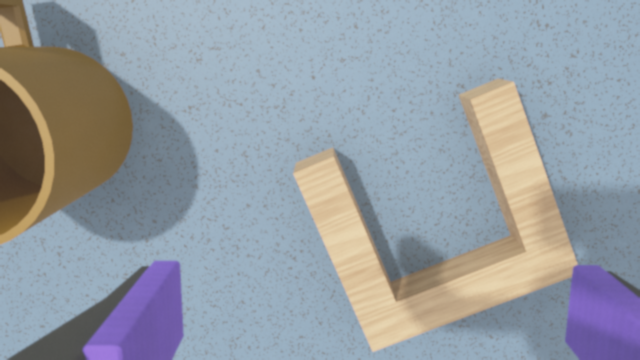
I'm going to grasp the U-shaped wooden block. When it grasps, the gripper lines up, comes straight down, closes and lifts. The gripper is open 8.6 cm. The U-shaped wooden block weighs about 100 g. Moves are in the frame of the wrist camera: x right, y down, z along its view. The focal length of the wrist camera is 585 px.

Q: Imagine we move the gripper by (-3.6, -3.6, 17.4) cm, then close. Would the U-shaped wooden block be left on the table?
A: Yes
